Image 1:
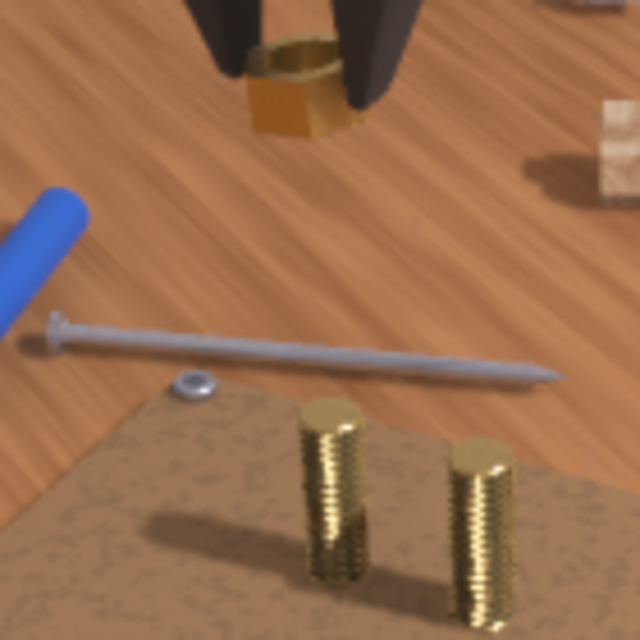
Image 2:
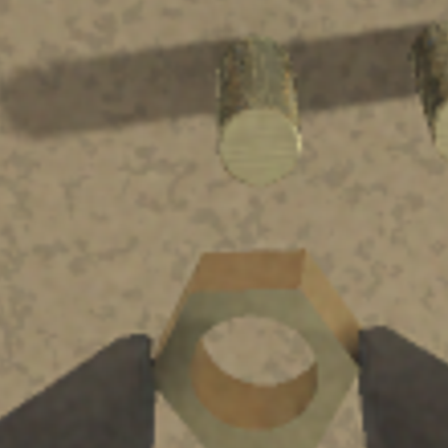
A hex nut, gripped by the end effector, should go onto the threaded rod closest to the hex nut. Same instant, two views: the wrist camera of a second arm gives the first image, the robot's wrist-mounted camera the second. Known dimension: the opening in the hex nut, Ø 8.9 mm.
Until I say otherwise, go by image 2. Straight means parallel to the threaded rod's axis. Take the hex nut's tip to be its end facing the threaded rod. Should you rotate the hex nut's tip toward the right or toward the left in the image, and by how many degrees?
Toward the left, 6°
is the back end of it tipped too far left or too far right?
left
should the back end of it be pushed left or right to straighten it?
right
